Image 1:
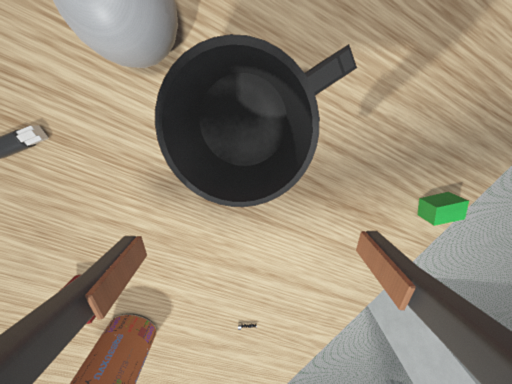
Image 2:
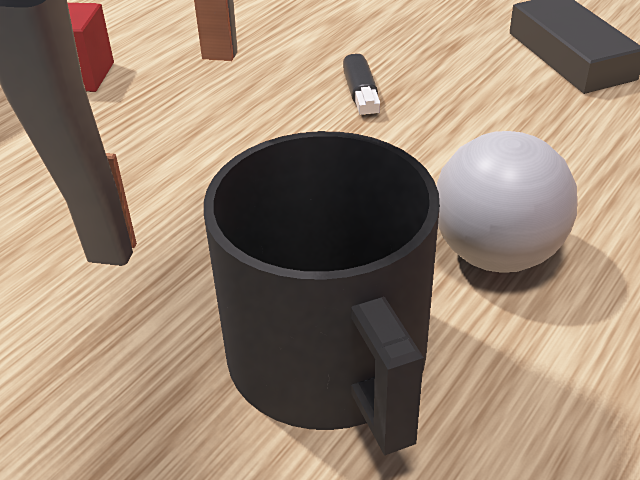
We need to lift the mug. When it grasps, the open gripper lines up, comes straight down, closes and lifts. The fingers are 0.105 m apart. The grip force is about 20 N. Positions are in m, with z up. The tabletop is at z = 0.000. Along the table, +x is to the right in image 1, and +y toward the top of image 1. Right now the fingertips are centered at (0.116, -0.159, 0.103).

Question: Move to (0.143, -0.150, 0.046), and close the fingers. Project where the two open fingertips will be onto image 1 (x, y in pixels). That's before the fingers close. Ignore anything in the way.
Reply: (216, 185) and (355, 183)

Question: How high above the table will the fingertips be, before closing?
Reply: 0.046 m

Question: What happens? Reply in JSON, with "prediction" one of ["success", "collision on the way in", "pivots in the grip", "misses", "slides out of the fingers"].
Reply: {"prediction": "collision on the way in"}

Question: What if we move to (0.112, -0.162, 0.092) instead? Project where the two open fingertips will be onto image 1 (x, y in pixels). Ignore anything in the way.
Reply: (149, 237) and (339, 233)

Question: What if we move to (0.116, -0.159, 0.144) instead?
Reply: (73, 340) and (428, 328)

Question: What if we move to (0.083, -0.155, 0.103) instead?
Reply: (73, 241) and (292, 236)

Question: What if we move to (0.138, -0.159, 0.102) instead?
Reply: (189, 242) and (397, 238)
